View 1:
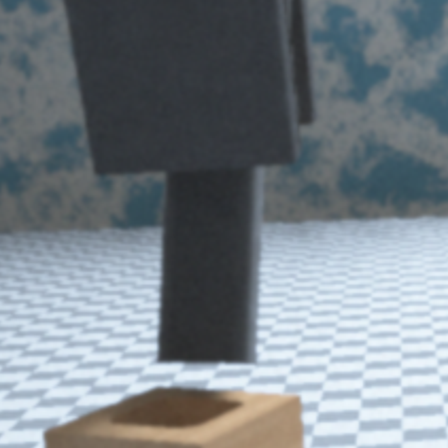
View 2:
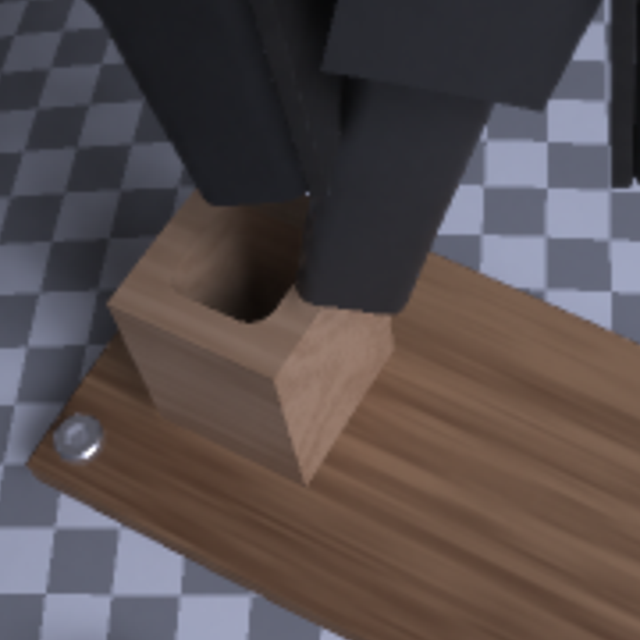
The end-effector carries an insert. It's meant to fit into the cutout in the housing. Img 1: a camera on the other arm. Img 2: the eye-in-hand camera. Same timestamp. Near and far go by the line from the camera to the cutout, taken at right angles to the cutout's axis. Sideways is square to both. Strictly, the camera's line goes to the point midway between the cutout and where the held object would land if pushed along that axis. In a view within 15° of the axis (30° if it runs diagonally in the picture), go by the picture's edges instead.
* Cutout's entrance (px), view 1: [177, 412]
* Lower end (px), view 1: [207, 364]
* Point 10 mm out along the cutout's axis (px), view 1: [171, 330]
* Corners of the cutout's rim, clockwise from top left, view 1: [98, 423], [165, 395], [253, 401], [191, 430]
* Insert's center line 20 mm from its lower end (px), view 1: [214, 209]
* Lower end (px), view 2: [355, 261]
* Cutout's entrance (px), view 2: [243, 262]
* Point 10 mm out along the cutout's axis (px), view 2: [227, 203]
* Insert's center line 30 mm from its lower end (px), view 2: [419, 74]
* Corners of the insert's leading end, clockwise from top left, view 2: [307, 206], [415, 223], [406, 318], [293, 302]
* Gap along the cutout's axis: 3 mm
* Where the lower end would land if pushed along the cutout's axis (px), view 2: [358, 277]
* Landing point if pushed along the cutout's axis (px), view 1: [209, 385]

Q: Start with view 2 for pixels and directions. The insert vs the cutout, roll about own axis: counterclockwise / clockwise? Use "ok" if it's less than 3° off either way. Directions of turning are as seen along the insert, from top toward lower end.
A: Counterclockwise

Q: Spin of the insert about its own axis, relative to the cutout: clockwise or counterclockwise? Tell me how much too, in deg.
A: Counterclockwise, 25°

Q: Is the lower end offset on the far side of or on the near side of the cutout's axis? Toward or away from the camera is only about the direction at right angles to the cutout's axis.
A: Near side

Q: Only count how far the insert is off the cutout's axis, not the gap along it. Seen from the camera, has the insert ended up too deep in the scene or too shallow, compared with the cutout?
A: Too shallow

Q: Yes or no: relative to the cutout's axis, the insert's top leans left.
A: No

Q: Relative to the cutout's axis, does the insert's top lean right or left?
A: Right

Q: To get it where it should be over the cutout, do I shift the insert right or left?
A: left

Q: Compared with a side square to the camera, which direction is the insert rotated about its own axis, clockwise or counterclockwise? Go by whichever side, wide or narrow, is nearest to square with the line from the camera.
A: Counterclockwise

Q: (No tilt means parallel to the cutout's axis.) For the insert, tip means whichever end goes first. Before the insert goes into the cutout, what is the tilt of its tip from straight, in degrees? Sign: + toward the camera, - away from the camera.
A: -8°

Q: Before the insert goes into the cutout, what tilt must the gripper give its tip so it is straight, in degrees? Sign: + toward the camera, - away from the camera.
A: +8°
